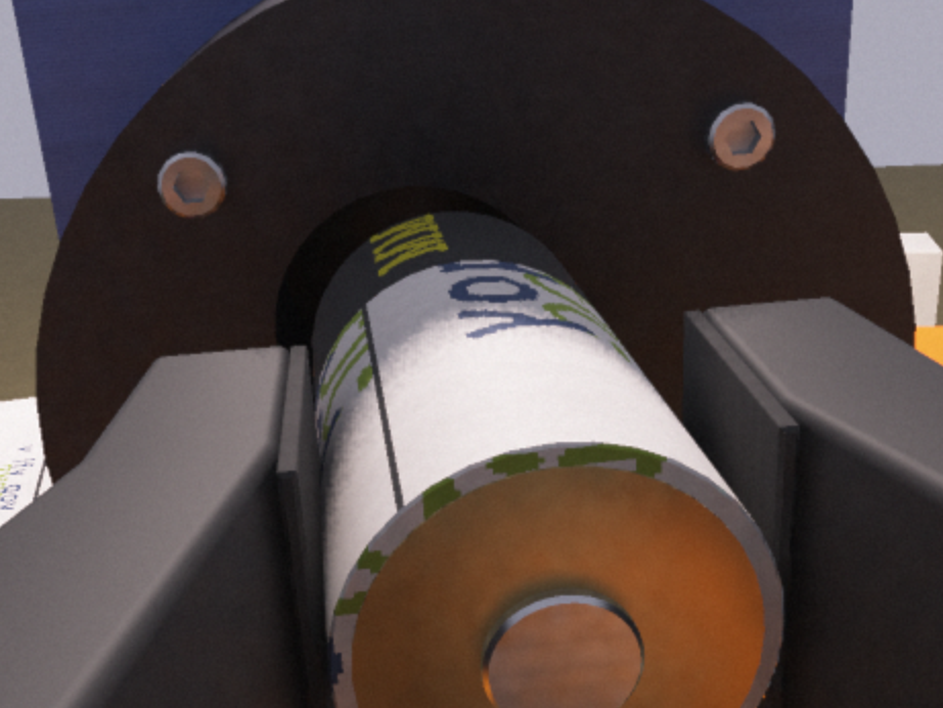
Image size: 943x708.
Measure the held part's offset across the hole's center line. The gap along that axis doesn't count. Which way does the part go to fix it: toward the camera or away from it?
Toward the camera, 1.3 mm.

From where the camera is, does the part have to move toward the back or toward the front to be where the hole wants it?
front

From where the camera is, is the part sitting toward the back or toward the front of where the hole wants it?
back

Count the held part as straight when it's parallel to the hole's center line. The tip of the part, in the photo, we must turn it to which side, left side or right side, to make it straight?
right

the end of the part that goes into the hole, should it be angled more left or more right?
right

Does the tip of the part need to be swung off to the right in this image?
Yes.

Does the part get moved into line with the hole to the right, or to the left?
left

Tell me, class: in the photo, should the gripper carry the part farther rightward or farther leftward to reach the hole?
It should carry it farther leftward.
